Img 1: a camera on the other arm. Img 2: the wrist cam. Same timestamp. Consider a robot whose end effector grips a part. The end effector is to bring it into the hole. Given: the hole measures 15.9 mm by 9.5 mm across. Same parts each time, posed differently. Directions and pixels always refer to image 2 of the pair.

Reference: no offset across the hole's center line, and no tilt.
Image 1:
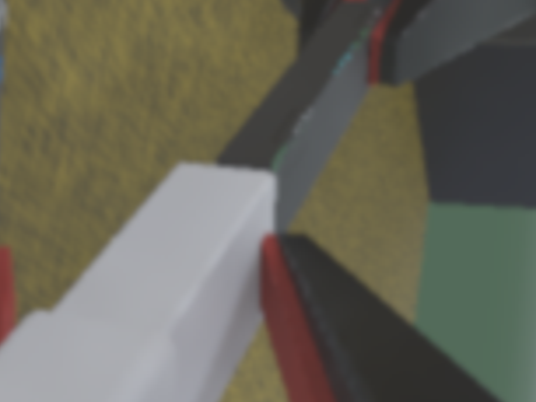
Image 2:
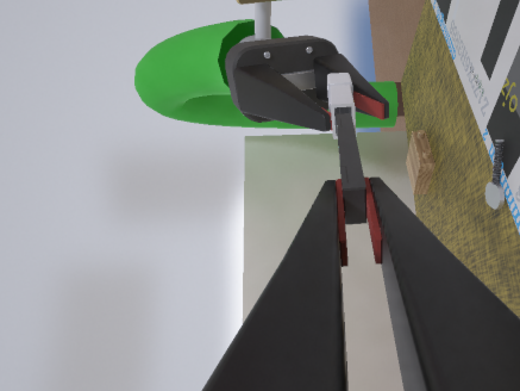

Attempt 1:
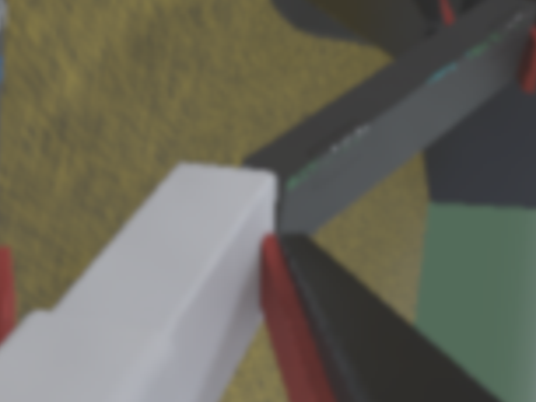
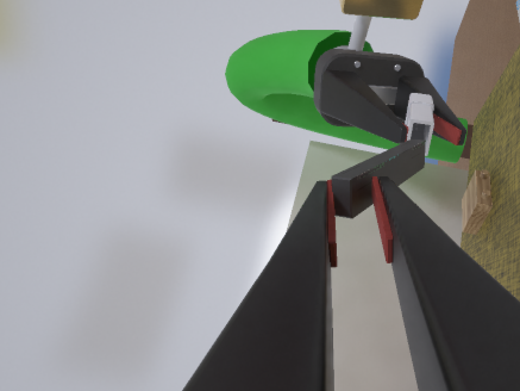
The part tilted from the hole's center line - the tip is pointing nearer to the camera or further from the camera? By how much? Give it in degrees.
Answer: further, 8°
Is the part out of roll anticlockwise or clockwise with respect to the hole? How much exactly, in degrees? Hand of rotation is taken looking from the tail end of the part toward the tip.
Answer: anticlockwise, 9°
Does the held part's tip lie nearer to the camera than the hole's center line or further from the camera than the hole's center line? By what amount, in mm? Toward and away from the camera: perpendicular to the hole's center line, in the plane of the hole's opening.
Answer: further, 3.7 mm
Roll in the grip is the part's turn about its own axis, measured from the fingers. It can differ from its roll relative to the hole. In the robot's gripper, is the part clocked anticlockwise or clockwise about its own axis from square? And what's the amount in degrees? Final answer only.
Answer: clockwise, 3°
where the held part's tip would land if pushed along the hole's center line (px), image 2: x=417, y=144

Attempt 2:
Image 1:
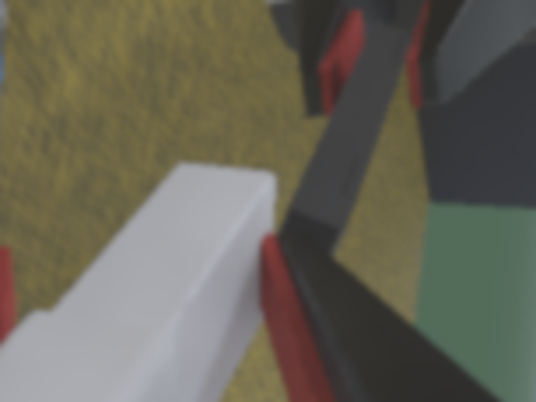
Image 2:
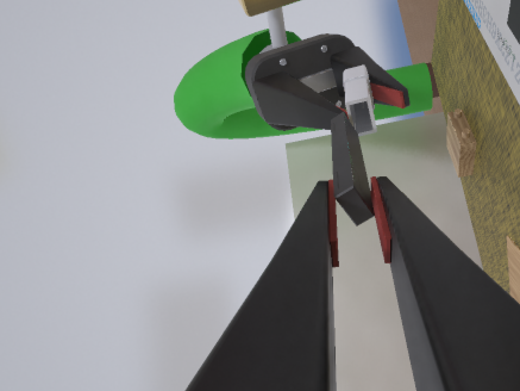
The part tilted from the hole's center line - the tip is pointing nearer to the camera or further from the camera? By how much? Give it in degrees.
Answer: further, 1°
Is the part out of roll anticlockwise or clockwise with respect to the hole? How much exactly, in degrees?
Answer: anticlockwise, 19°
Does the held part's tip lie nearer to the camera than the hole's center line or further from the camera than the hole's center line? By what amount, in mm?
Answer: further, 4.3 mm
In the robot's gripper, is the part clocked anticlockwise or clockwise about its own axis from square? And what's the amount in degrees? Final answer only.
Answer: anticlockwise, 30°
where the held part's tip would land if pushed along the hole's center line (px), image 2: x=344, y=126

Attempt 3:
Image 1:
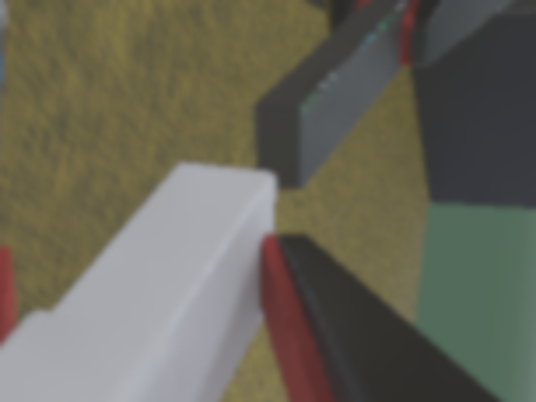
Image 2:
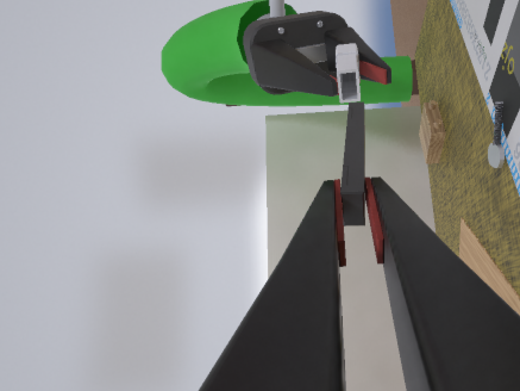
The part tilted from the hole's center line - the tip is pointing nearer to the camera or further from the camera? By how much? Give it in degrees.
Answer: nearer, 2°
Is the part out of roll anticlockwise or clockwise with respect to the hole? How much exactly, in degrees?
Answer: clockwise, 3°
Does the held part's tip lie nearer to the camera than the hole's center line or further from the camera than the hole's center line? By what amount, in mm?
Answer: further, 3.8 mm
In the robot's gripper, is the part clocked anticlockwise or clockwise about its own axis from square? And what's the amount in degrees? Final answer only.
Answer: 0°
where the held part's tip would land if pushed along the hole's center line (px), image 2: x=355, y=92
